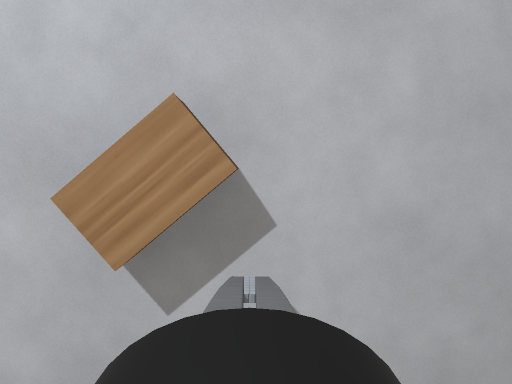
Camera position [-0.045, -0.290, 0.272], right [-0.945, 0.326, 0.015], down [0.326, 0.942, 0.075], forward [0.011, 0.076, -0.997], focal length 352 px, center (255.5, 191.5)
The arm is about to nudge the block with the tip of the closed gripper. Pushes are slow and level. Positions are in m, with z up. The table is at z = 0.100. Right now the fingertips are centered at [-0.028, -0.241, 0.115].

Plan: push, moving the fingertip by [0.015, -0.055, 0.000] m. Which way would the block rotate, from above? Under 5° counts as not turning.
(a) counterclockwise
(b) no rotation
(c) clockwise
a

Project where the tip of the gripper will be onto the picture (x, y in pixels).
[177, 177]

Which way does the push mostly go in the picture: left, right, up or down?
up

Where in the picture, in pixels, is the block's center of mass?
[151, 182]
